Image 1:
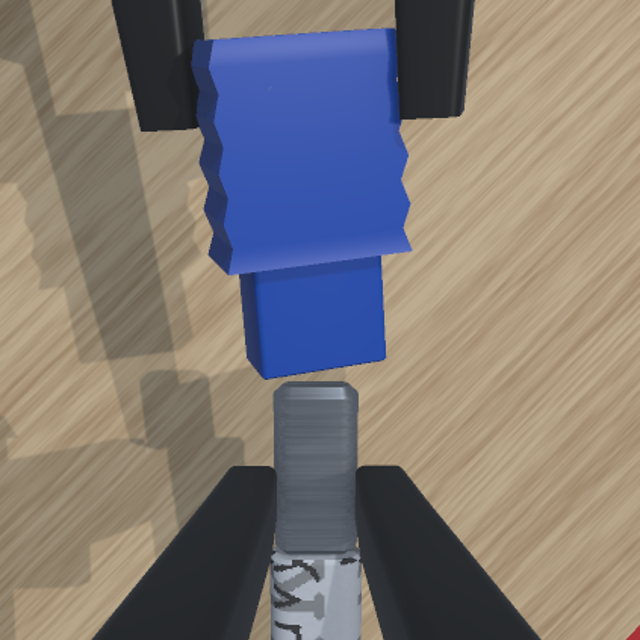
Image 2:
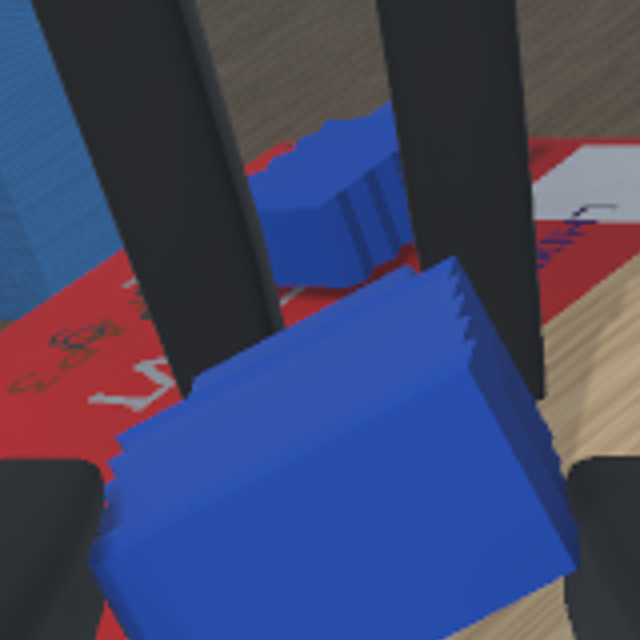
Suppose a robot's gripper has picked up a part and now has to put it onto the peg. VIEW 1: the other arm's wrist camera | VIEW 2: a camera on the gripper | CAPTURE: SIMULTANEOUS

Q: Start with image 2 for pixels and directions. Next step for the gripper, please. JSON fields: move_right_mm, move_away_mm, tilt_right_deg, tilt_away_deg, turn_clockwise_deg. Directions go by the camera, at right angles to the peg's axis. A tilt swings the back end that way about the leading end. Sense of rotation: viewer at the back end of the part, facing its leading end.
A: {"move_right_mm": 4.1, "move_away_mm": 10.0, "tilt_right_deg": -3, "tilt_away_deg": 2, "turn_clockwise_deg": 17}

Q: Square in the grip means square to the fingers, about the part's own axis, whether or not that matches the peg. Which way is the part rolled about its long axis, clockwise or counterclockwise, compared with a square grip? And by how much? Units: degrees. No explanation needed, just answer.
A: 28° counterclockwise

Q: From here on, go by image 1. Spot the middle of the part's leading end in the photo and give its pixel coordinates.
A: (315, 359)

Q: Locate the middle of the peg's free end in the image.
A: (315, 384)

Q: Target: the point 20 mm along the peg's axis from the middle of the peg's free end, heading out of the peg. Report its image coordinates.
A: (315, 255)

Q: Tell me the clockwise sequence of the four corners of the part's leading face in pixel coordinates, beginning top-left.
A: (245, 358), (363, 340), (388, 360), (263, 381)

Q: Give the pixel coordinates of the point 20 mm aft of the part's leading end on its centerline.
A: (305, 219)

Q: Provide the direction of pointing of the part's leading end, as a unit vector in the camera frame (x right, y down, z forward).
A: [0.06, 0.96, 0.29]

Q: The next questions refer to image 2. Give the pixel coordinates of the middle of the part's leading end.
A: (335, 384)

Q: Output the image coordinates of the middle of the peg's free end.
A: (370, 498)

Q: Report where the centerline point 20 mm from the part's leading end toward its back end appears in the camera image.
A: (335, 456)

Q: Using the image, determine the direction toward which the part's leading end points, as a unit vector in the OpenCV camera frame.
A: [-0.02, -0.10, 0.99]

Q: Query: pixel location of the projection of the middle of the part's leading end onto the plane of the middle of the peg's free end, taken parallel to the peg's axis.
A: (341, 358)

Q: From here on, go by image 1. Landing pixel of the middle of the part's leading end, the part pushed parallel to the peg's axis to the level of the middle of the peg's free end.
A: (315, 408)

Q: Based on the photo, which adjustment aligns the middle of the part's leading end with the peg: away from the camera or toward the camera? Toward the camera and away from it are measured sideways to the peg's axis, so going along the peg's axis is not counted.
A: away

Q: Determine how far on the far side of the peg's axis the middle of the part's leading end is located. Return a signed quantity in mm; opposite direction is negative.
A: -10.8
